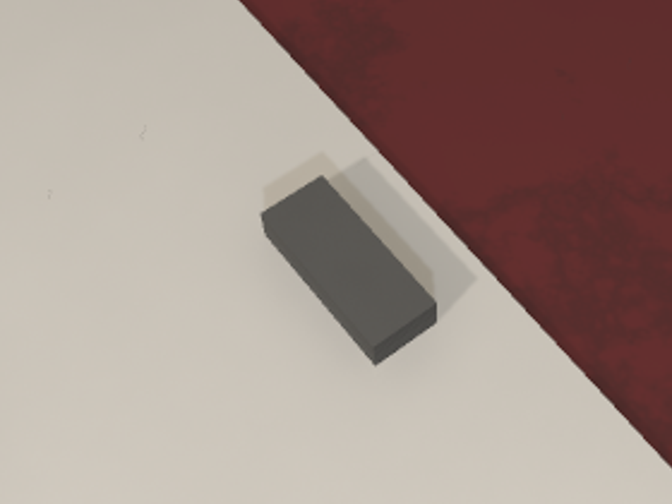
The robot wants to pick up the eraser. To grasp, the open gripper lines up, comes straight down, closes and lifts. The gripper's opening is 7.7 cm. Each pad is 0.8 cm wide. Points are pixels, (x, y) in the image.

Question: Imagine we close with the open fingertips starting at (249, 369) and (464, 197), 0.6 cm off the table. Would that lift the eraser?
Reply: Yes
